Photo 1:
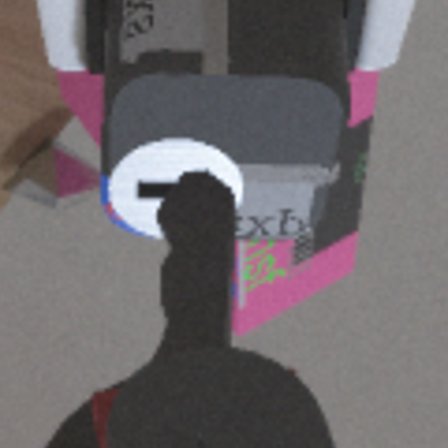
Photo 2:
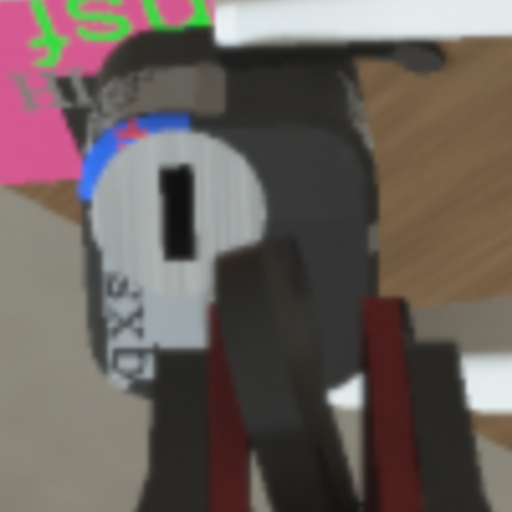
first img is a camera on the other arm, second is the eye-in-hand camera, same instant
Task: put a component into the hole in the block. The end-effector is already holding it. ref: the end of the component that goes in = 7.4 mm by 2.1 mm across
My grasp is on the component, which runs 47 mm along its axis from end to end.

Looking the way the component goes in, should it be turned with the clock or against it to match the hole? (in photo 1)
With it

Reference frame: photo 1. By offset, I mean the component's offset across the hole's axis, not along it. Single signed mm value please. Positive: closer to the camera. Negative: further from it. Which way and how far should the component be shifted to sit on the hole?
-8.1

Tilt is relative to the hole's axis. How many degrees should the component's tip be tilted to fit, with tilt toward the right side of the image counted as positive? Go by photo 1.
-3°

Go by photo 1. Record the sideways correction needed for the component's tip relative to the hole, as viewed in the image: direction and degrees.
Left, 3°

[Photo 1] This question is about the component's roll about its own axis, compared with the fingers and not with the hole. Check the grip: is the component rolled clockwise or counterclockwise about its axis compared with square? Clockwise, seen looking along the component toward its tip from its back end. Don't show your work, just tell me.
Counterclockwise
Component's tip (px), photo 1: x=196, y=178
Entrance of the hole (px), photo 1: x=175, y=190
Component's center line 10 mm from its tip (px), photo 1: x=191, y=259
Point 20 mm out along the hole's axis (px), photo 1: x=175, y=346
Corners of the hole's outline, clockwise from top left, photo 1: x=137, y=179, x=215, y=182, x=213, y=201, x=136, y=198
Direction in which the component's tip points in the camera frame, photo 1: [0.08, -0.86, 0.51]
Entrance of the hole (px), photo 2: x=177, y=213
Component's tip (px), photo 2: x=287, y=259
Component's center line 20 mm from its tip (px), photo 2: x=293, y=351
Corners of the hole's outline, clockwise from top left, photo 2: x=158, y=165, x=193, y=164, x=196, y=260, x=163, y=261
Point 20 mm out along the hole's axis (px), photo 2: x=173, y=311
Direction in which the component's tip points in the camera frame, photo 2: [0.00, -0.35, 0.94]
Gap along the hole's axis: 0.68 cm
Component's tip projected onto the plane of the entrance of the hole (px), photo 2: x=285, y=227
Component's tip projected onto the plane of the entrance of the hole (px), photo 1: x=196, y=127
